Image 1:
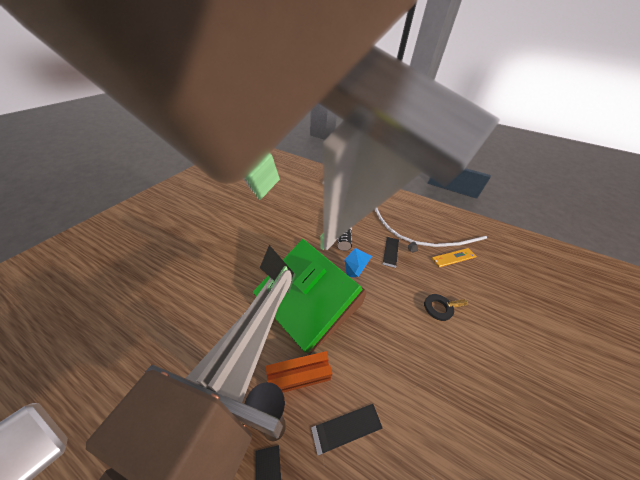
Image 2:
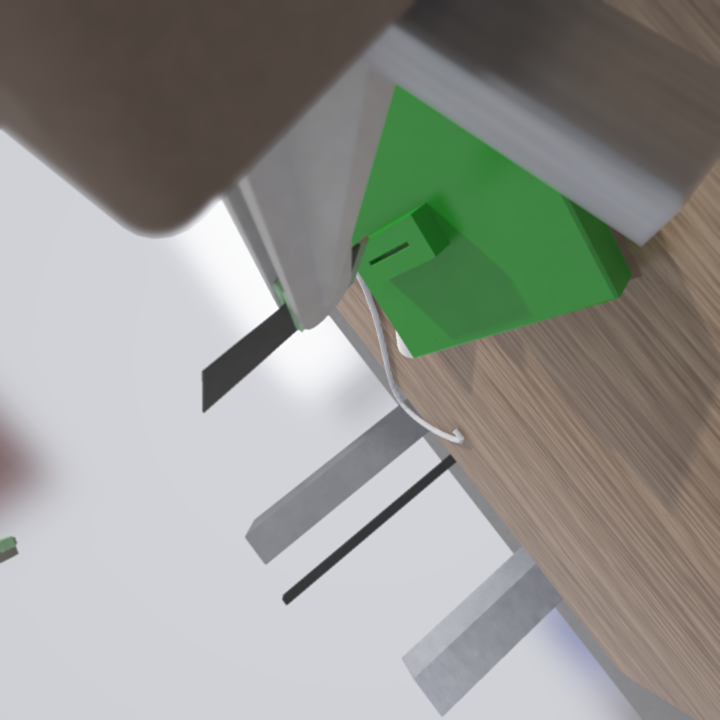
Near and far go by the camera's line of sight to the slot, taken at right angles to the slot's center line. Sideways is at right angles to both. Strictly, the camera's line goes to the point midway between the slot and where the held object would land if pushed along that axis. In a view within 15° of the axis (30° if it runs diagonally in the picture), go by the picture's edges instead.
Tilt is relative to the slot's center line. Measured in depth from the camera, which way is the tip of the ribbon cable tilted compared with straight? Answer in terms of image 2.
Toward the camera
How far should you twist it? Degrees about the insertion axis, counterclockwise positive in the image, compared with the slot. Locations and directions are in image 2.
-29
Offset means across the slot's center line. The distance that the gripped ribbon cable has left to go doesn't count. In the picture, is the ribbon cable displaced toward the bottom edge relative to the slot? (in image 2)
No
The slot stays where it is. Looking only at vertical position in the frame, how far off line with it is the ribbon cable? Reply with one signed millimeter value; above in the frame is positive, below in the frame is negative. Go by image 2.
+4.0 mm
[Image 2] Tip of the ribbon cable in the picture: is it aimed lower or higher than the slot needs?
higher
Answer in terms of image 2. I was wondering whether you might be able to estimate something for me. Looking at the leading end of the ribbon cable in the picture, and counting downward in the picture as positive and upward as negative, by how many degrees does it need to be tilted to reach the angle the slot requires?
+2°
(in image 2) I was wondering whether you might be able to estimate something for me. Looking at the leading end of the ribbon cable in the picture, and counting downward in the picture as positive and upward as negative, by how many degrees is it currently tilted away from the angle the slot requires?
-2°
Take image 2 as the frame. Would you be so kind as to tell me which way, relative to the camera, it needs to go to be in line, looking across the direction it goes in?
Away from the camera
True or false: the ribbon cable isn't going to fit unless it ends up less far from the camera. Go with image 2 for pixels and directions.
False
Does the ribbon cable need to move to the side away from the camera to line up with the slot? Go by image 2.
Yes
